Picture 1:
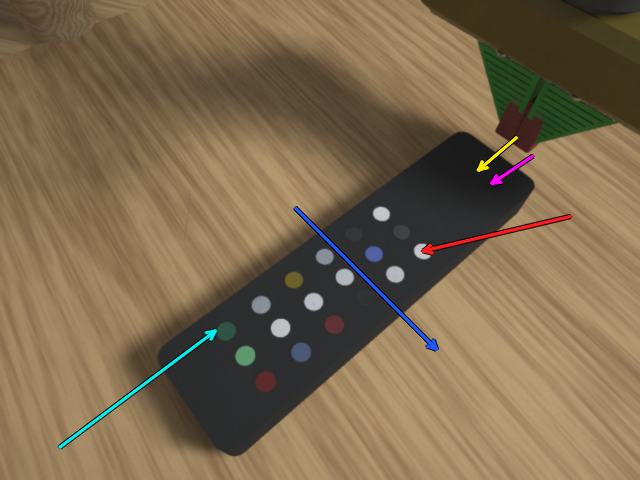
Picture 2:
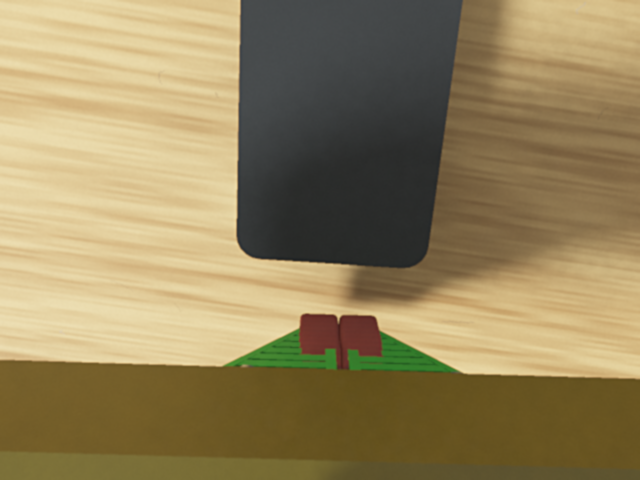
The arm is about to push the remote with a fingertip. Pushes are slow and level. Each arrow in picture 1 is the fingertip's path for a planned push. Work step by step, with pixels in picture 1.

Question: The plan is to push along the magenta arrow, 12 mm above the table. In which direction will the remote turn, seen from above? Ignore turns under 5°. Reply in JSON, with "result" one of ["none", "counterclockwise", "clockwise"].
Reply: Center of mass: [364, 270]
Path: [532, 156] to [491, 183]
The line of the push goes through the center of mass.
That leaves almost no lever to turn it.
Answer: {"result": "none"}
